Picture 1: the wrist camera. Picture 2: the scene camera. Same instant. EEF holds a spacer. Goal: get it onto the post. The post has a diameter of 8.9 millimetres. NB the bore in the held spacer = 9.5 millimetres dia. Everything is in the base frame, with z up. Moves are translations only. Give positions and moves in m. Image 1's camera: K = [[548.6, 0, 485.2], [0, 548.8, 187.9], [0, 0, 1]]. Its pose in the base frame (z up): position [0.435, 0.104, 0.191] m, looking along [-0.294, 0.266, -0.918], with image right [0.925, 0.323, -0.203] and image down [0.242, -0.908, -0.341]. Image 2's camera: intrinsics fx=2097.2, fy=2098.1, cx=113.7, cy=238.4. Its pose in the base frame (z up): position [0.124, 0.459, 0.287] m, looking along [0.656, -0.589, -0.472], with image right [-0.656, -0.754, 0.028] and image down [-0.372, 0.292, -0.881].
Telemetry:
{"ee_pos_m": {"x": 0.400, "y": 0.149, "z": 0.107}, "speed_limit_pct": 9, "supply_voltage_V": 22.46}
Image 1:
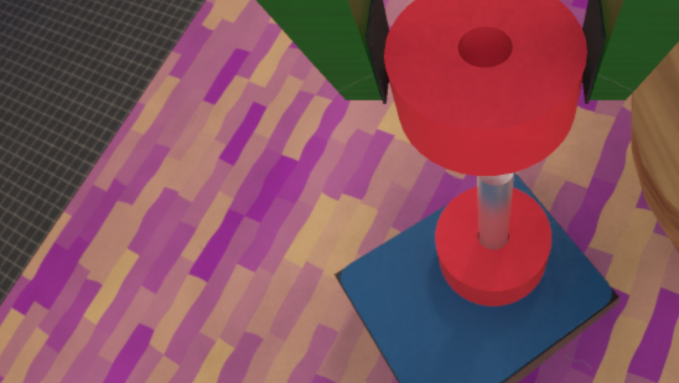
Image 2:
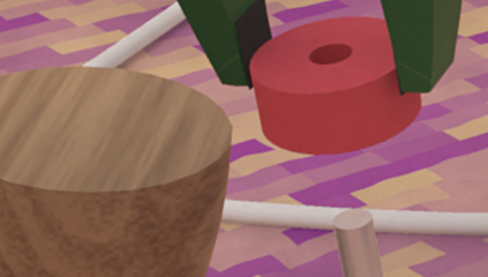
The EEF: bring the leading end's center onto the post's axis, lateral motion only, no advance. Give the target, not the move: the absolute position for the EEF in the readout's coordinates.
{"x": 0.402, "y": 0.150, "z": 0.107}
